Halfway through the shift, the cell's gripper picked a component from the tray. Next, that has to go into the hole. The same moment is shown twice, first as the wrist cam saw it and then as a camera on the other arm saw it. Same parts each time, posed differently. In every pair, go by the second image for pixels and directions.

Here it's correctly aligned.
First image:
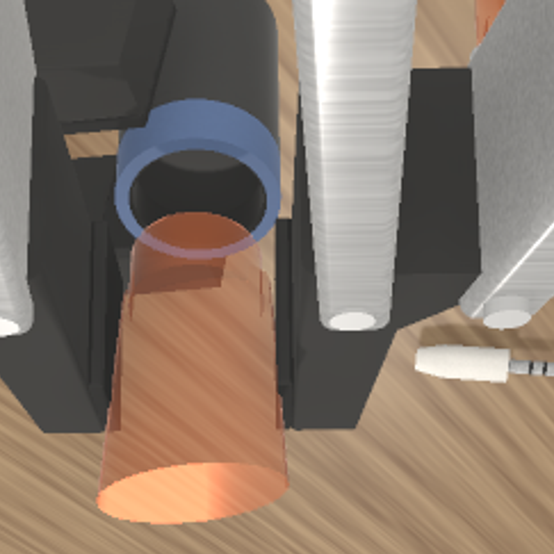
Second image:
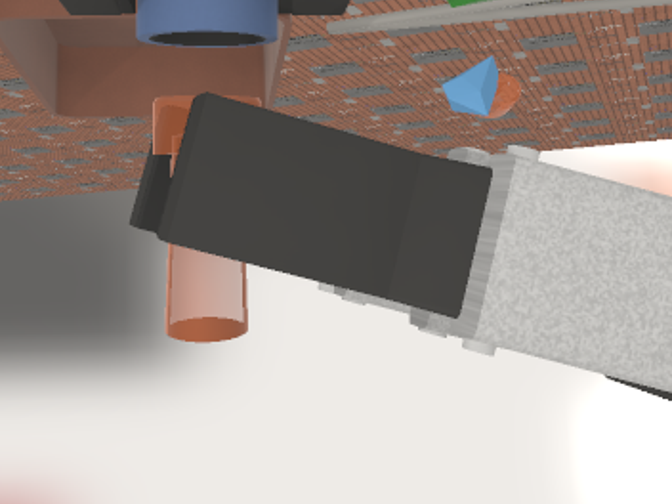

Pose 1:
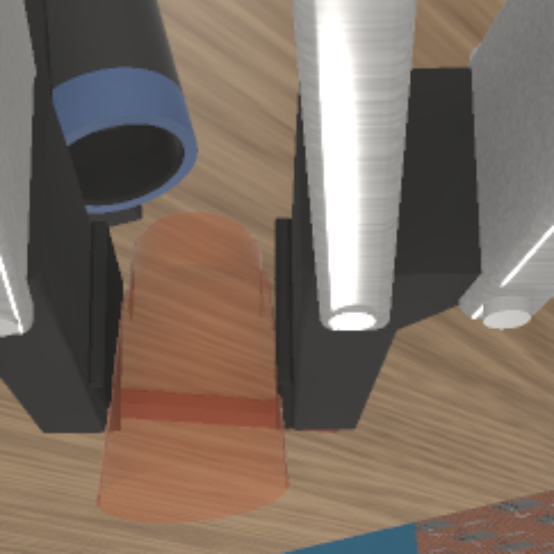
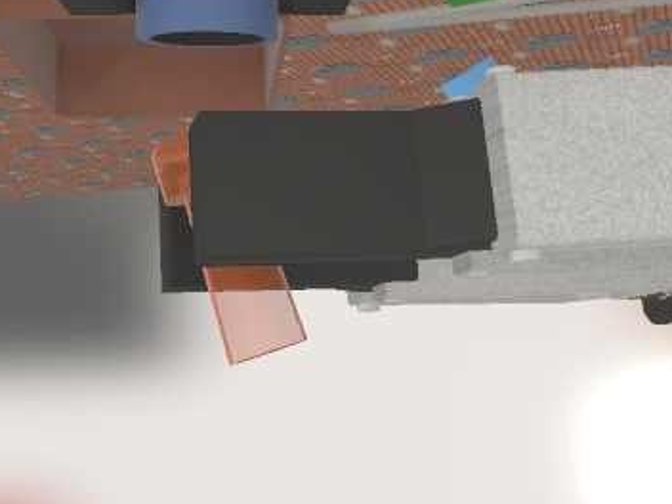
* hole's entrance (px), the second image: (207, 39)
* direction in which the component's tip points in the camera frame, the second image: [-0.31, -0.92, 0.22]

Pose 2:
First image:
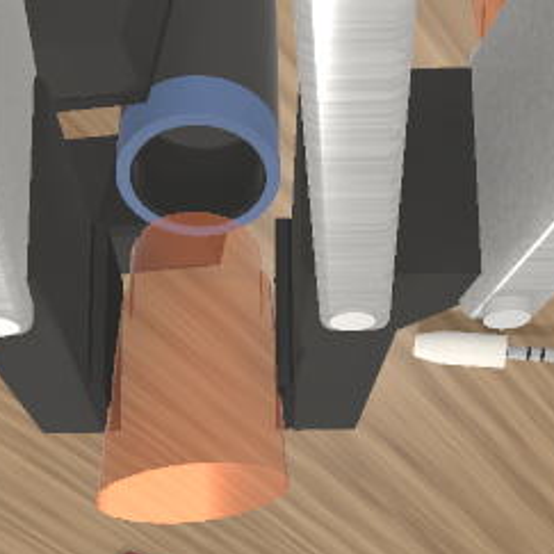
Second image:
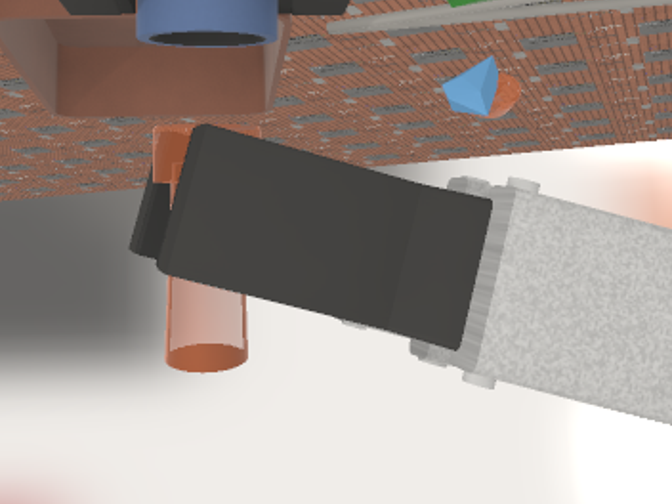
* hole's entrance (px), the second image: (207, 39)
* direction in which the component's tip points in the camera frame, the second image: [0.00, -1.00, 0.06]
